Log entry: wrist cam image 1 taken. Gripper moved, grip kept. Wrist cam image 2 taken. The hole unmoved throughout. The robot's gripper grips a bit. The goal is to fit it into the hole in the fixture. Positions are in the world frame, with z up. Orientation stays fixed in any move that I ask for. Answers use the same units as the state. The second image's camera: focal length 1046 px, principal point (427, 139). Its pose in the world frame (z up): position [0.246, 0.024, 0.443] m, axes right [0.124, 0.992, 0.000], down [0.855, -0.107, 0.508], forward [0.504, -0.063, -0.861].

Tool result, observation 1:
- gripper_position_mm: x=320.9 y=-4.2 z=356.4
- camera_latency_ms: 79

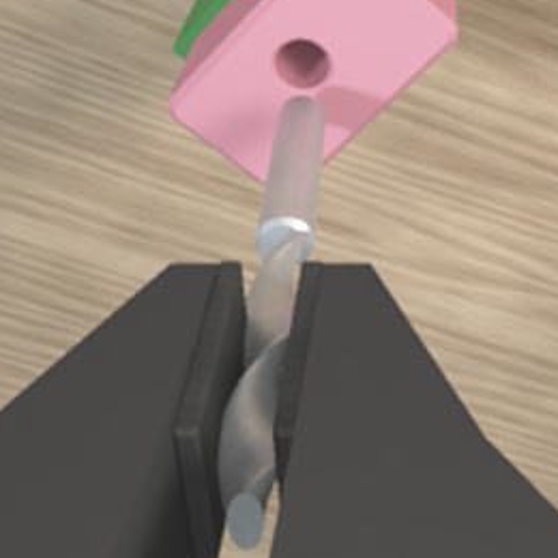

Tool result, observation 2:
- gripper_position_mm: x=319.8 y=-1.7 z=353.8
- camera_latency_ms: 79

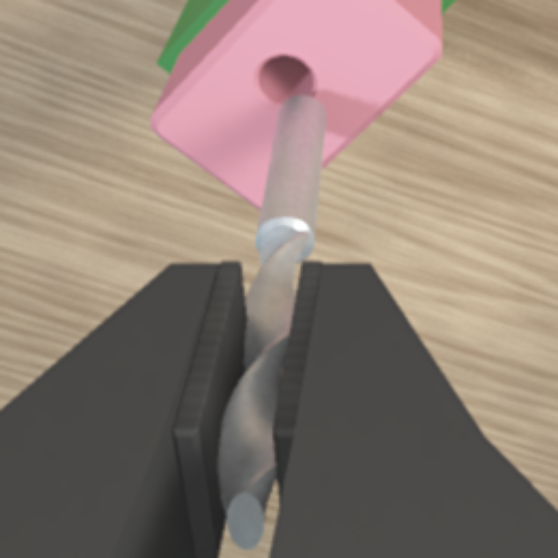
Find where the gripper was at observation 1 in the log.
x=320.9 y=-4.2 z=356.4
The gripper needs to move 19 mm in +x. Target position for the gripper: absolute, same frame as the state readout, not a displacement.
x=338.8 y=-1.7 z=353.8
